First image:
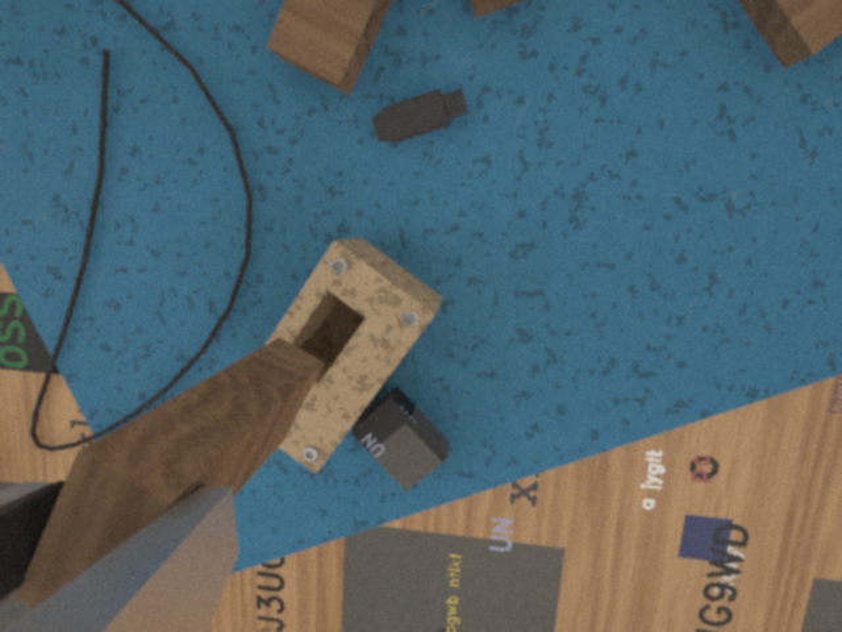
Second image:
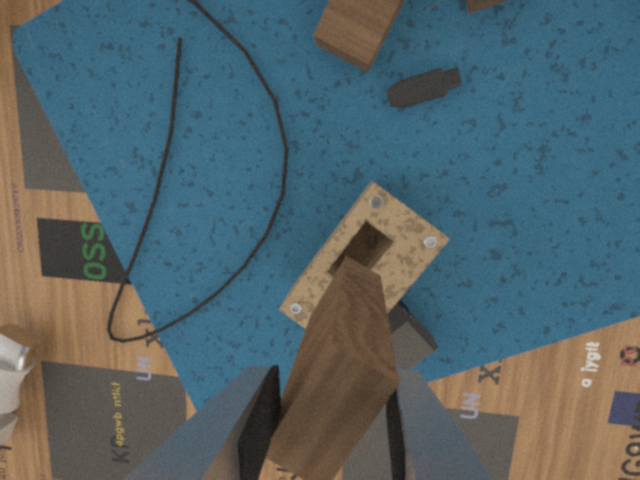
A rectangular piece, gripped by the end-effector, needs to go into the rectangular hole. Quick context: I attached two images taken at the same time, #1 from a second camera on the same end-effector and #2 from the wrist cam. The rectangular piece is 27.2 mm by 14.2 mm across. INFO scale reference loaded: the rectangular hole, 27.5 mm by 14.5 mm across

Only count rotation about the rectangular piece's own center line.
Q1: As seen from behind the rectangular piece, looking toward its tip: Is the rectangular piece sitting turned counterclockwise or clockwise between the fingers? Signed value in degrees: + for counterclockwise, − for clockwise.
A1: -31

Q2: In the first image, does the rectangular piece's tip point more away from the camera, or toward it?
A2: Away

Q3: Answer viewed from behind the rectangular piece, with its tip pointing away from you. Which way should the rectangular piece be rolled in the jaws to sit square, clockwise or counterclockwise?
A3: Counterclockwise

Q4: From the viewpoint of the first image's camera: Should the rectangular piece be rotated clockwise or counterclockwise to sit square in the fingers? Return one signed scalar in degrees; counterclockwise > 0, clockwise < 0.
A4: 31

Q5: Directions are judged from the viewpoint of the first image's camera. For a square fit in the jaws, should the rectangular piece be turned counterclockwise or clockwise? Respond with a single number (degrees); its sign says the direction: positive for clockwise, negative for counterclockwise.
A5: -31
